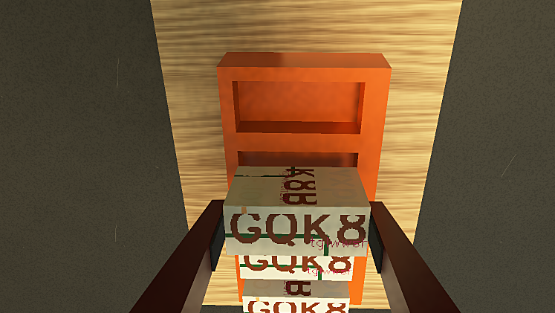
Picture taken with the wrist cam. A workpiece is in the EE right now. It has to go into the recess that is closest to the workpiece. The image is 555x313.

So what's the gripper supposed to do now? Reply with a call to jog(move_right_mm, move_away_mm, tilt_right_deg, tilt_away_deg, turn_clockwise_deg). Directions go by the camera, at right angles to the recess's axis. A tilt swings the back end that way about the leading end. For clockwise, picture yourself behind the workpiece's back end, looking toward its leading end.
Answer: jog(0.1, -2.0, -1, 8, 0)

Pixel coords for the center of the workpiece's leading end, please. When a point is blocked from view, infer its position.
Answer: (296,187)

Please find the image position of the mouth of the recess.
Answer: (297,174)

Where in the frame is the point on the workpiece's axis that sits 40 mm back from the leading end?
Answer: (296,231)

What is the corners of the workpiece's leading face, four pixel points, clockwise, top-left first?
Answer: (237,166), (356,167), (353,208), (240,207)

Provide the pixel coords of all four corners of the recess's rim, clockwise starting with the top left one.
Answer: (237,151), (358,152), (354,195), (240,193)

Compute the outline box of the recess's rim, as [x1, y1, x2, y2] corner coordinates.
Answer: [237, 151, 358, 195]

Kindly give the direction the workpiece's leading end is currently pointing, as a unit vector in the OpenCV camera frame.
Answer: [0.02, -0.38, 0.92]

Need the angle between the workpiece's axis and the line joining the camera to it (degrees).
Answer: 25 degrees

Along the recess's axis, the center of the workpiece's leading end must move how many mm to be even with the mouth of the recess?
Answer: 9 mm

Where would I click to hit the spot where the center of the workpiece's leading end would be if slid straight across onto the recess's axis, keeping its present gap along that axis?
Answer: (297,184)

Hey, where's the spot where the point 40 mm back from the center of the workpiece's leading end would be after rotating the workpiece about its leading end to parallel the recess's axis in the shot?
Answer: (294,243)

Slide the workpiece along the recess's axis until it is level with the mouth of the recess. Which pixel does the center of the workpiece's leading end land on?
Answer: (297,177)
